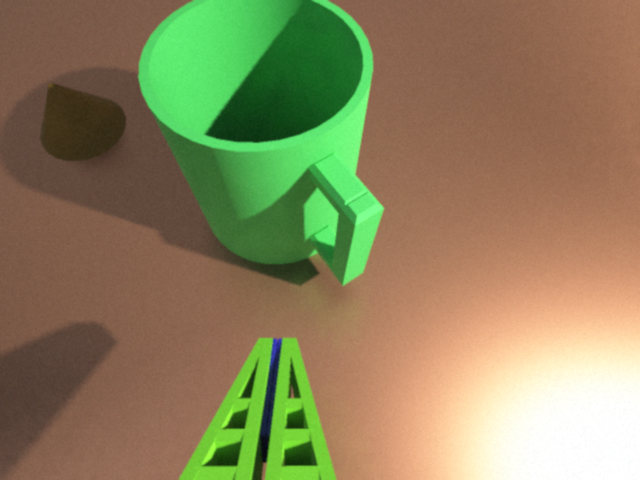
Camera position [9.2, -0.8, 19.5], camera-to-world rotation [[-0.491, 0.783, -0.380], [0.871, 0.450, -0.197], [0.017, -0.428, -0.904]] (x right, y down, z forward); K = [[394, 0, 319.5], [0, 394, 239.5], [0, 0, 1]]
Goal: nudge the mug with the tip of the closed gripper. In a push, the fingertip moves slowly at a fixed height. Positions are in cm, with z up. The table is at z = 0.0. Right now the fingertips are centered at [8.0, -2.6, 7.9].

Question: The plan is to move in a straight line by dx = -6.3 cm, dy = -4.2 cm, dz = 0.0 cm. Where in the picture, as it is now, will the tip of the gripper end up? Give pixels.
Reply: [272, 141]

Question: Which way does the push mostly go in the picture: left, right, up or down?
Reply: up

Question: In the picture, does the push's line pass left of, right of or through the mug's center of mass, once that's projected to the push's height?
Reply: Through it

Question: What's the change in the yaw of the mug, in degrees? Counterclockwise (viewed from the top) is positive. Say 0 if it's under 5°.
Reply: 0
